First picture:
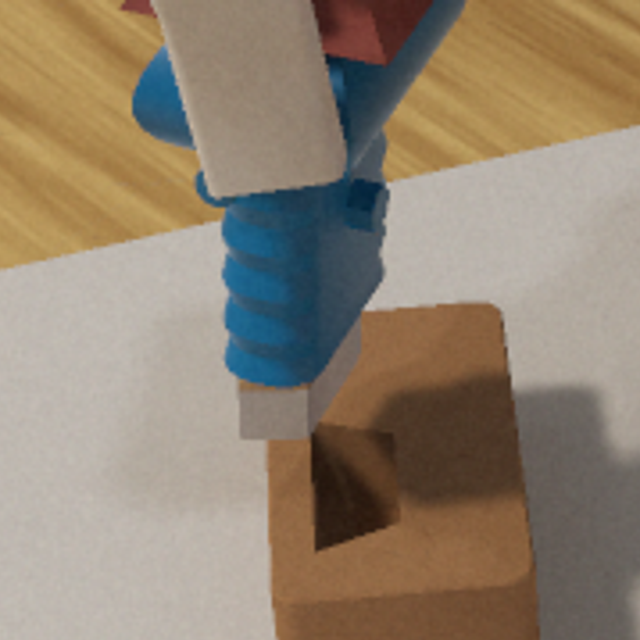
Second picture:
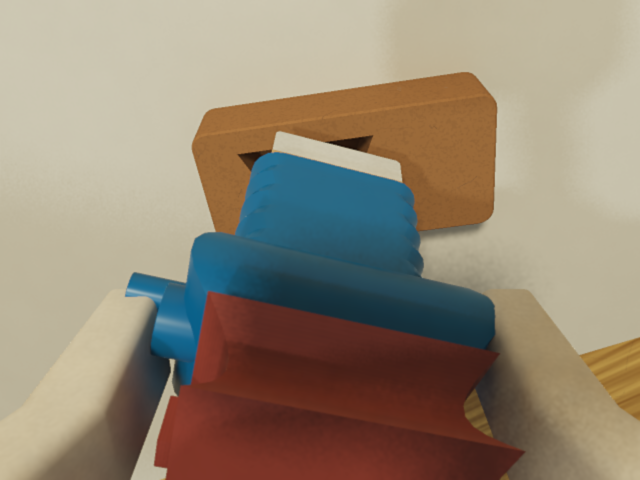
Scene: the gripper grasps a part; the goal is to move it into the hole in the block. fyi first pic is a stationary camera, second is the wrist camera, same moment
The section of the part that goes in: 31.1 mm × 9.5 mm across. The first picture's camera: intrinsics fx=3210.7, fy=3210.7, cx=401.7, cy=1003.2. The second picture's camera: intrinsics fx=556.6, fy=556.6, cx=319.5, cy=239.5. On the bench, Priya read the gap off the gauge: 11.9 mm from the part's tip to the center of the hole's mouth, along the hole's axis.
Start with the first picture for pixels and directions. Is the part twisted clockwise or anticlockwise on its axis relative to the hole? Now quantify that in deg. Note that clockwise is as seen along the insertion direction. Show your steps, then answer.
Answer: Across its tip, its midline runs from x=279, y=386 to x=333, y=399
Matched to the hole, that would run from x=276, y=393 to x=335, y=392
So it's rolled about 23° clockwise
Answer: 23° clockwise

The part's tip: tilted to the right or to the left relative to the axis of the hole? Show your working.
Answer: Tip at x=306, y=392
30 mm back along its center line: x=305, y=224
If it were straight, that would be at x=286, y=217
The difference has a component of 18.1 px to the right
At about 6.79 px/mm, that's 18.1 / 6.79 = 2.7 mm
Its tail end leans asin(2.7 / 30) = 5° that way, so its tip points to the left
Answer: left

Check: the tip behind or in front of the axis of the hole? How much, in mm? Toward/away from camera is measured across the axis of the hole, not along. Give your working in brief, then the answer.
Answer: The first picture: tip at x=306, y=392, hole at x=354, y=481
The second picture: tip at x=334, y=161, hole at x=308, y=166
Let g be the gap along the axis, d the offset away from the first picture's camera, and s the offset to the right in the first picture
s ≈ -6.0 mm
In the first picture it looks 14.1 mm out along the axis: 0.84 g + 0.55 d = 14.1
In the second picture it looks 6.4 mm across the axis (right is positive): 0.98 d + 0.18 s = 6.4
Solving: g = 11.8 mm, d = 7.6 mm
Answer: 7.6 mm behind

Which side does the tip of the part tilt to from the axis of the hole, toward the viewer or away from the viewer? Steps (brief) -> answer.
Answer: If it were straight, the part would be seen about 59° from end-on
It's seen about 54° from end-on
Its tail end leans 59 - 54 = 5° toward the viewer, so its tip points away from the viewer
Answer: away
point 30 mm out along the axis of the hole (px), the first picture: x=337, y=310
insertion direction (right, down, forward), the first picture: [0.07, 0.74, 0.67]
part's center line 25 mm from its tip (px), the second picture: x=330, y=222
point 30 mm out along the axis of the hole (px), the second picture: x=308, y=224
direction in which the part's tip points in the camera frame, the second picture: [0.05, -0.63, 0.77]
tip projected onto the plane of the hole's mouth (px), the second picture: x=332, y=142
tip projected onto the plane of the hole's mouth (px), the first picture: x=313, y=458

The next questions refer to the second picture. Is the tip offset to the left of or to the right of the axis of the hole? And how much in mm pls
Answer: 6.7 mm right

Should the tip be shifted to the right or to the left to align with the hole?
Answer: left
